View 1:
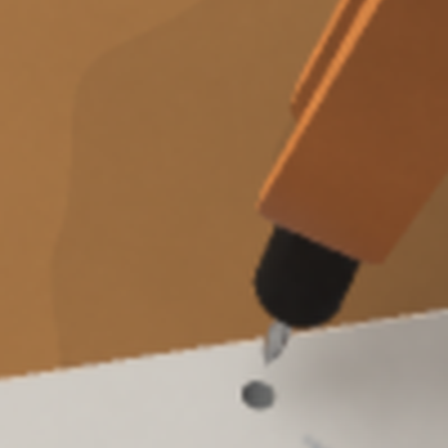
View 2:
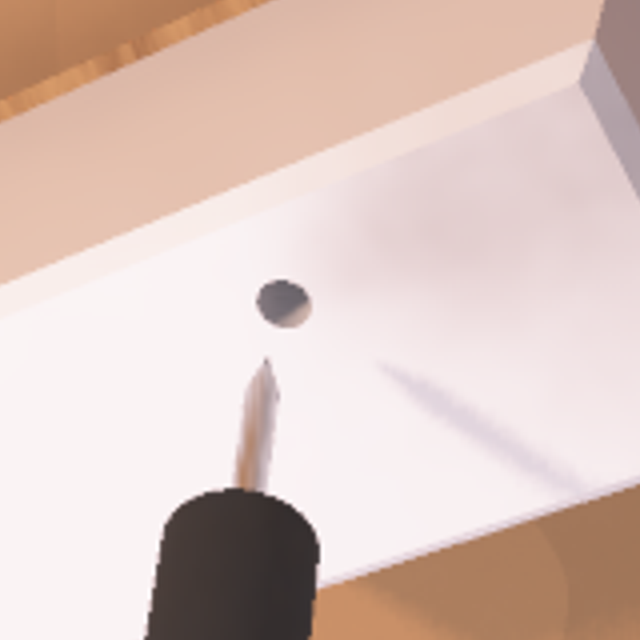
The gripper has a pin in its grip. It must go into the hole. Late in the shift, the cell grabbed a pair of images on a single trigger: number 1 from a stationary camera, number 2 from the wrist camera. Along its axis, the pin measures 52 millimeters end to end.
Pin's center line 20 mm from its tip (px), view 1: (309, 264)
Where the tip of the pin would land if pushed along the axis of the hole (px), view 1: (259, 397)
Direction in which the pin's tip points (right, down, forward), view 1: [-0.11, 0.58, 0.81]
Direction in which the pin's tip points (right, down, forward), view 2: [0.10, -0.74, 0.66]

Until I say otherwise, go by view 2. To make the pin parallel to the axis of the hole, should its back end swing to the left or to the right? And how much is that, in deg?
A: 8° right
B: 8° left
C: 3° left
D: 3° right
B

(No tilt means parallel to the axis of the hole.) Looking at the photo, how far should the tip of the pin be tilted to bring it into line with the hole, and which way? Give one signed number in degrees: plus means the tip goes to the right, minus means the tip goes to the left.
8°
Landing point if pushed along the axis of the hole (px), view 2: (287, 306)
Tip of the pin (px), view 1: (265, 363)
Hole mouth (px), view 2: (284, 304)
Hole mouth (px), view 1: (258, 395)
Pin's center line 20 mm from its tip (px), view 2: (232, 608)

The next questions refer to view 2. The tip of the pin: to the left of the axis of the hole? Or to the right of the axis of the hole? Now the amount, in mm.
Right, 0.2 mm
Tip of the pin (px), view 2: (267, 359)

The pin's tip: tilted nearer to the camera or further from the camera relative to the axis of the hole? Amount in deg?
Nearer, 4°

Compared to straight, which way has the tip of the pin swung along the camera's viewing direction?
Toward the camera
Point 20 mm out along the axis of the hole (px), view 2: (206, 506)
